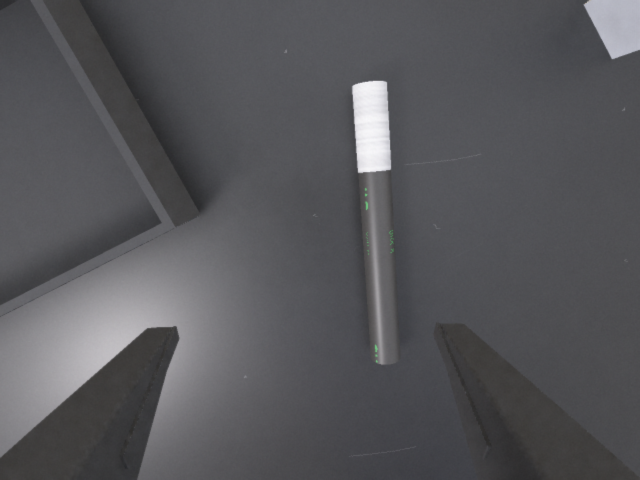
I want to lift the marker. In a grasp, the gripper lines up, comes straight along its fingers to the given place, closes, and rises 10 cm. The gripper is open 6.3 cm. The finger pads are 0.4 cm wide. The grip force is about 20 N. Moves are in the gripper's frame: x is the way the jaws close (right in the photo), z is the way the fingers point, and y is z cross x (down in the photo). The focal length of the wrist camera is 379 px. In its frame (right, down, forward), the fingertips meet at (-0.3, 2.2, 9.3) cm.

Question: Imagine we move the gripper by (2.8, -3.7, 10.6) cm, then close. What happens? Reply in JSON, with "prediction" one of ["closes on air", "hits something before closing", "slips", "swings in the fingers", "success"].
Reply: {"prediction": "closes on air"}
